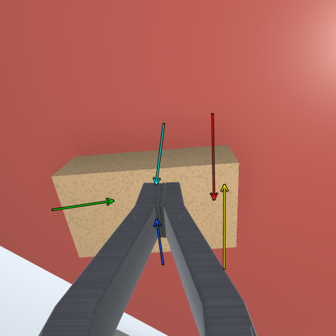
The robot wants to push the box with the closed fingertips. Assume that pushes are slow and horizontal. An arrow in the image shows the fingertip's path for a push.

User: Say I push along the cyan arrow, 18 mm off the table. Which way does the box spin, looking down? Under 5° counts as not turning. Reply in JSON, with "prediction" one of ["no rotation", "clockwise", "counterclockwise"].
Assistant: {"prediction": "no rotation"}
